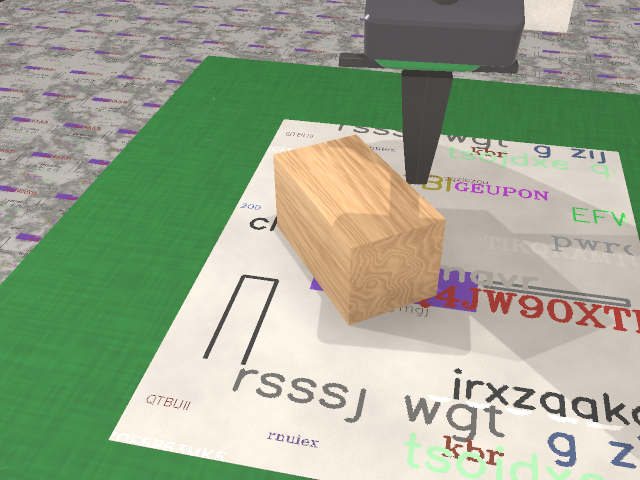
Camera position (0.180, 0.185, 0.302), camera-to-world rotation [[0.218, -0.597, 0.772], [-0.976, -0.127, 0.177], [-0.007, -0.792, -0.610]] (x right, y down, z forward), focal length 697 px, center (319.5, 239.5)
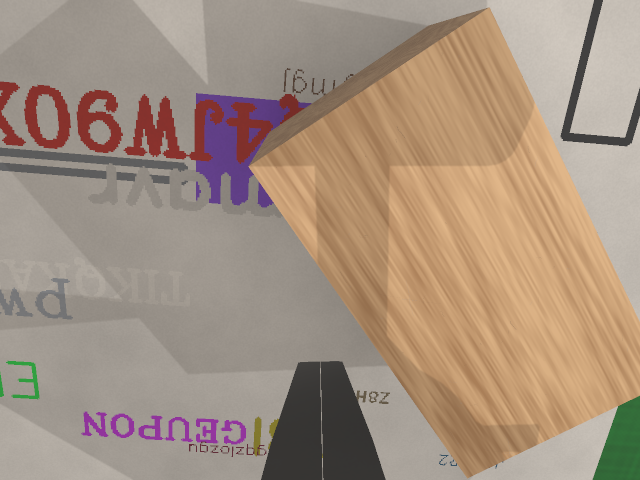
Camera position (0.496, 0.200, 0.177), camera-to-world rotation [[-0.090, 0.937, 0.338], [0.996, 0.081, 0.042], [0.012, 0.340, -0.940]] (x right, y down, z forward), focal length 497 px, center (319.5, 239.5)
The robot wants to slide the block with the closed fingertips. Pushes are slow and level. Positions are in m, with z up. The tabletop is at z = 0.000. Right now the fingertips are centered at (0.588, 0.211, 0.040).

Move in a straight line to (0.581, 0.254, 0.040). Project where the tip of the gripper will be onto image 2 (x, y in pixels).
(456, 356)

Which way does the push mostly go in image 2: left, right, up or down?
right

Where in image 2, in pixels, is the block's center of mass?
(447, 243)

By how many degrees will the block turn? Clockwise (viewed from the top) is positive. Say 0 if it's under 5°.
-22
